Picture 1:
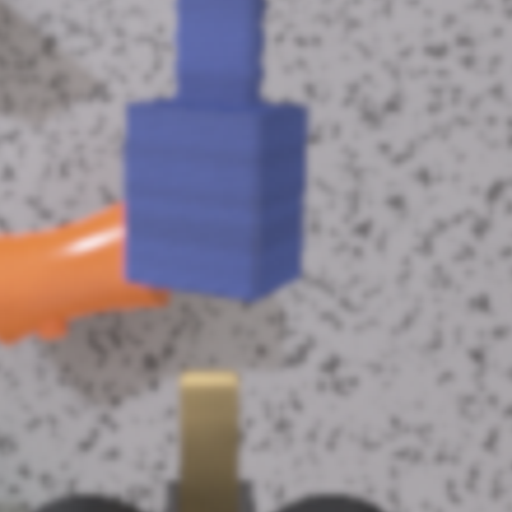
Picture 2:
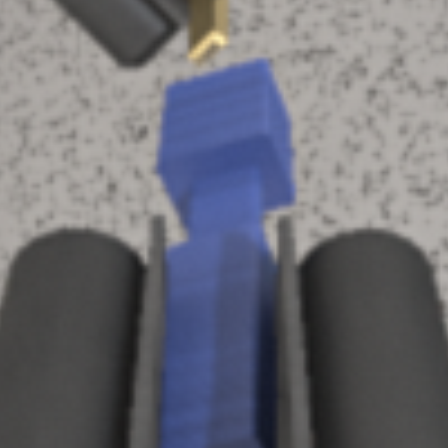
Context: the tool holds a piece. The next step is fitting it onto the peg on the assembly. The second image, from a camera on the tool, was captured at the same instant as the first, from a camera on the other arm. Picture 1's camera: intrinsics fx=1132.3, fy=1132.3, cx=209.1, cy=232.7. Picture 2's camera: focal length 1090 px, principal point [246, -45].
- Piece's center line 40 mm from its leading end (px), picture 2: [221, 350]

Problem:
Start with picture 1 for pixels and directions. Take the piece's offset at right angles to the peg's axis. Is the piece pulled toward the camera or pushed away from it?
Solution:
pushed

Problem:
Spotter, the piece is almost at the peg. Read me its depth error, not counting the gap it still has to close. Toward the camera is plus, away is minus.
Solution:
-4 mm
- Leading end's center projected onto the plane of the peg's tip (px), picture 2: [228, 72]

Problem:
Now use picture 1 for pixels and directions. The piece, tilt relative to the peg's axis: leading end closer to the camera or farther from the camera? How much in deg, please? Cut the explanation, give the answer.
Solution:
0°

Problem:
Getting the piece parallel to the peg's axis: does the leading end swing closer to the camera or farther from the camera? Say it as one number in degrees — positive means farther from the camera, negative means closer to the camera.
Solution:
0
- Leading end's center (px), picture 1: [214, 280]
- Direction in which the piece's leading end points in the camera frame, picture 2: [0.00, -0.45, 0.89]
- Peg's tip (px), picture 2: [207, 52]

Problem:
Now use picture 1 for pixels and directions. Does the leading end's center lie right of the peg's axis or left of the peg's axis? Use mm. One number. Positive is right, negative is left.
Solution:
0
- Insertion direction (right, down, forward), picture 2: [-0.01, -0.43, 0.90]
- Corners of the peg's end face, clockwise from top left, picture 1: [186, 370], [232, 370], [233, 374], [186, 374]
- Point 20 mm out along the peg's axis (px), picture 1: [209, 146]

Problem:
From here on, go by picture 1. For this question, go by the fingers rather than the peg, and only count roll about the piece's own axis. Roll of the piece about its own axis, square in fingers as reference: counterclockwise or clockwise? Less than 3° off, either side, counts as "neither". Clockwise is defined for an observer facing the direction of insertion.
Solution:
Counterclockwise
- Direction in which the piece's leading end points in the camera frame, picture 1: [-0.02, 0.98, 0.20]

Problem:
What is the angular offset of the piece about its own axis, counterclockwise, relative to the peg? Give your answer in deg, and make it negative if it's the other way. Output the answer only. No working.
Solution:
-28
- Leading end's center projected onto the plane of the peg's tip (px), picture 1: [214, 357]
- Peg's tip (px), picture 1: [209, 372]
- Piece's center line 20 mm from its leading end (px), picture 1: [219, 57]
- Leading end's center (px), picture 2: [228, 103]
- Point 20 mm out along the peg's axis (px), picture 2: [204, 142]

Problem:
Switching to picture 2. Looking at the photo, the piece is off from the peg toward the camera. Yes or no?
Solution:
No

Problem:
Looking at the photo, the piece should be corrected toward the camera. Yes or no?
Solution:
Yes

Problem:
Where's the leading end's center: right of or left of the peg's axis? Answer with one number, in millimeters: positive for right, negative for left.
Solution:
+3

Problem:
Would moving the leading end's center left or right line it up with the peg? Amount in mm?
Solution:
Left, 3 mm
